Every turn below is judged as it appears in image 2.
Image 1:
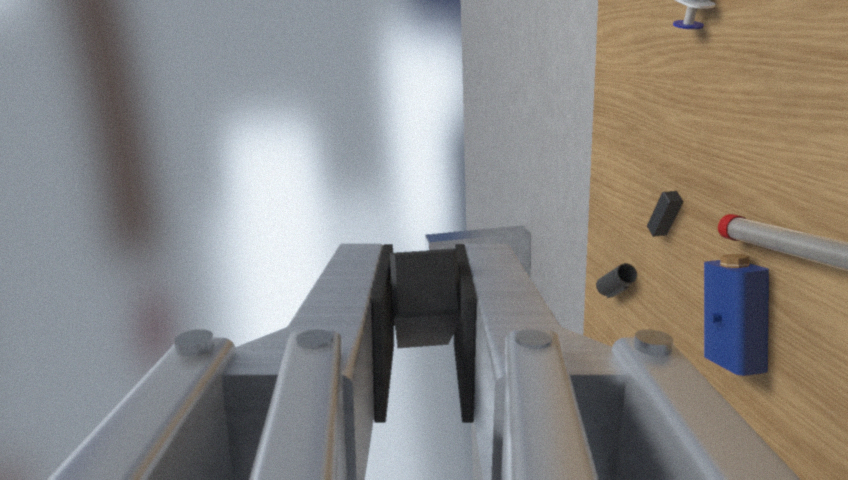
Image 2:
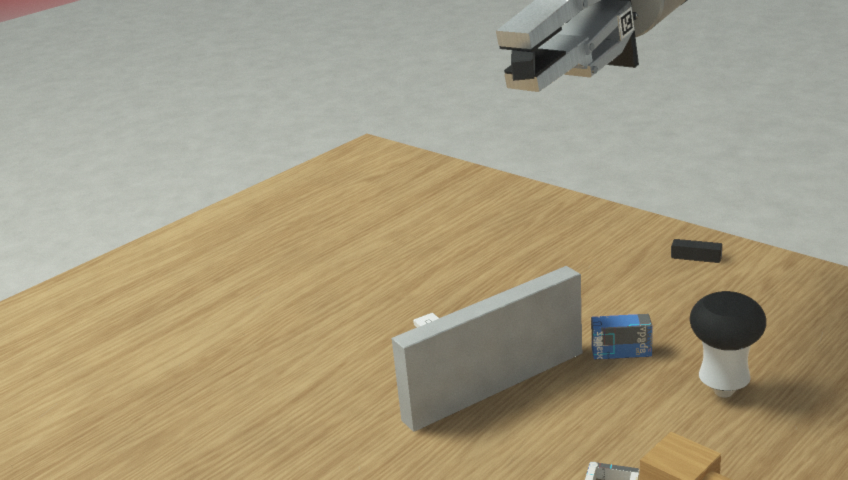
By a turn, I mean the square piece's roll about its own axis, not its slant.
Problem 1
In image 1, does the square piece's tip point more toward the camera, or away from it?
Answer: away
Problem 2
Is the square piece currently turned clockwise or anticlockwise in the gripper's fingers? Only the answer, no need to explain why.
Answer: clockwise
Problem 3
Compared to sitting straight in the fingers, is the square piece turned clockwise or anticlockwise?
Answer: clockwise
